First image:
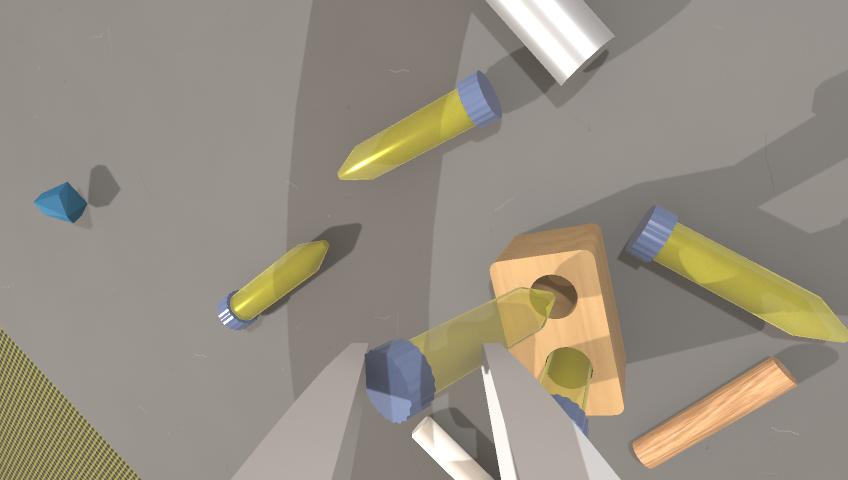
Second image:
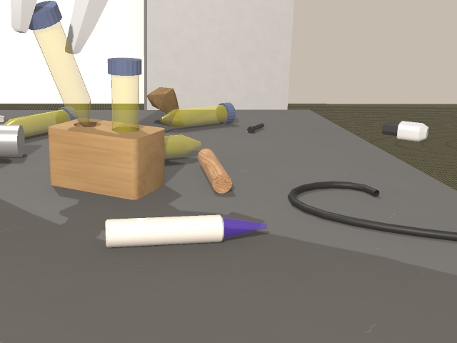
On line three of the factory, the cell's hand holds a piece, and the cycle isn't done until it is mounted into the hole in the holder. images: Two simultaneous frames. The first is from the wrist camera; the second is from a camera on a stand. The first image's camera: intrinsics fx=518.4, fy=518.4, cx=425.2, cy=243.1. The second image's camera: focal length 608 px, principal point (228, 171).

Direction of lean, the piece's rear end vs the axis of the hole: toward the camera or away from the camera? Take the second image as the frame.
toward

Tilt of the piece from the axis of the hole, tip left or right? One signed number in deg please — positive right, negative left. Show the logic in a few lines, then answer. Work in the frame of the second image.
Tip at (86, 123)
50 mm back along its center line: (58, 55)
If it were straight, that would be at (83, 46)
The difference has a component of 25.3 px left
At about 1.64 px/mm, that's 25.3 / 1.64 = 15.4 mm
Its rear end leans asin(15.4 / 50) = 18° that way, so its tip points right
So: 18
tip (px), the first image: (550, 297)
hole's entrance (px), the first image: (553, 297)
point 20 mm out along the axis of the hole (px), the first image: (544, 318)
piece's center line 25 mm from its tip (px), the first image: (509, 319)
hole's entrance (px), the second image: (87, 124)
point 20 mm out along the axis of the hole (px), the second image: (86, 94)
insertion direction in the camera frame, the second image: [-0.03, 0.96, 0.27]
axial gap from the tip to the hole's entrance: 1.0 mm
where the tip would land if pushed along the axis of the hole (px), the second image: (86, 124)
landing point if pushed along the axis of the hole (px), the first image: (550, 296)
